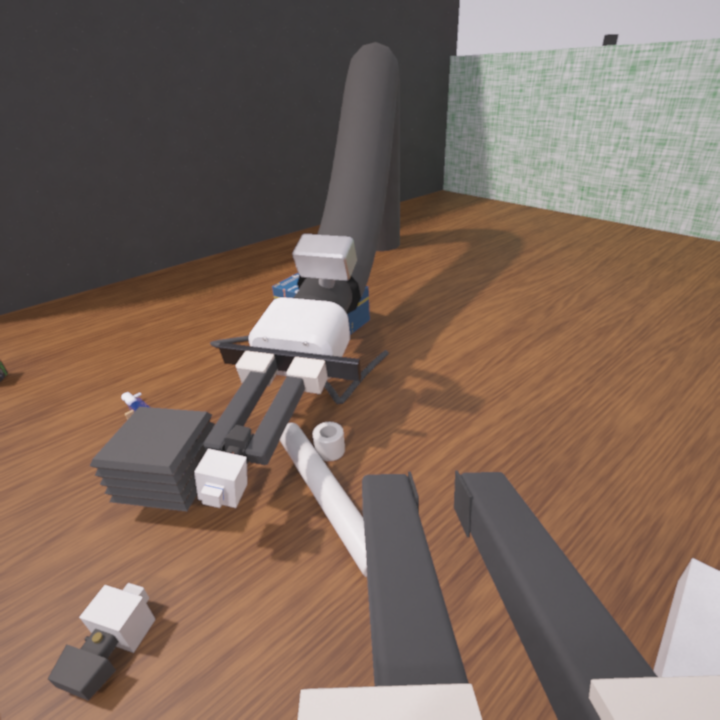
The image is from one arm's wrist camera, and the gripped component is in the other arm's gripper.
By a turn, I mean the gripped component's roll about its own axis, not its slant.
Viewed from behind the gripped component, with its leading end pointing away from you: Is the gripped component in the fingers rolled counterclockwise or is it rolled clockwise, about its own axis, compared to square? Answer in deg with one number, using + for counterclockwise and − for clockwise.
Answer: 9.7

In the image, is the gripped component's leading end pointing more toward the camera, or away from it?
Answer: Toward

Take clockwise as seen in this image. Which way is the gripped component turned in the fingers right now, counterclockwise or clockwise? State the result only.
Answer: Clockwise
